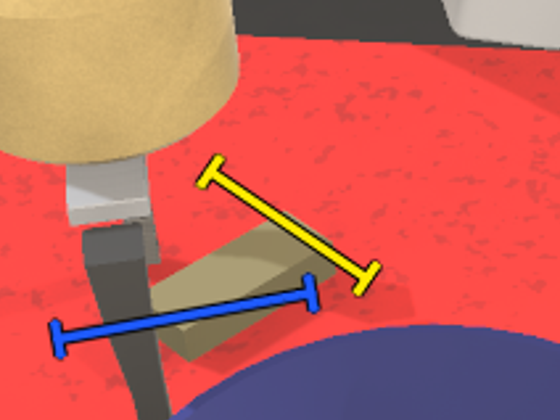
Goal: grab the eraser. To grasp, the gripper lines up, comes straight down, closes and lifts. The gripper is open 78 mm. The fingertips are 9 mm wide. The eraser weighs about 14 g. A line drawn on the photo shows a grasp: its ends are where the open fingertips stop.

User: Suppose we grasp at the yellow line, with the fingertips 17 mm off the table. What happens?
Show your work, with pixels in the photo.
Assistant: Open fingertips: [210, 171] and [366, 278]
Way in: clear.
Between the pads: nothing. They close 4 mm short of it.
Answer: The fingers miss it, and close on air.
